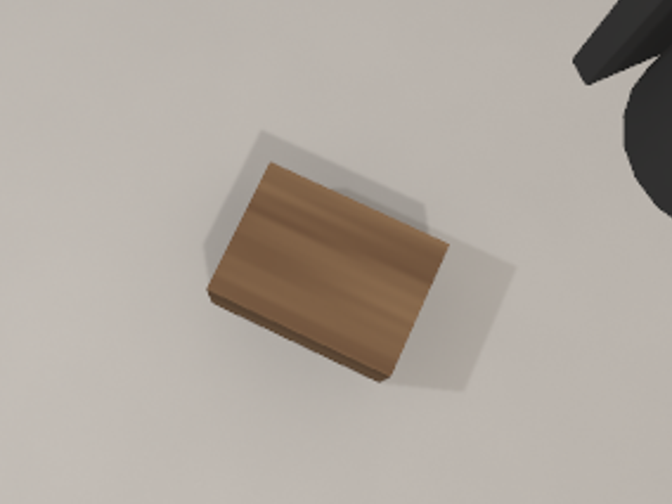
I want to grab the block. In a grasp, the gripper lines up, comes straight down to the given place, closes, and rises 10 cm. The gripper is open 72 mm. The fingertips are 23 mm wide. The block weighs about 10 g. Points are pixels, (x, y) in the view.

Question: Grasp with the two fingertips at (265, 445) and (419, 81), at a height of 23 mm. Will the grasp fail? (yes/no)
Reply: yes
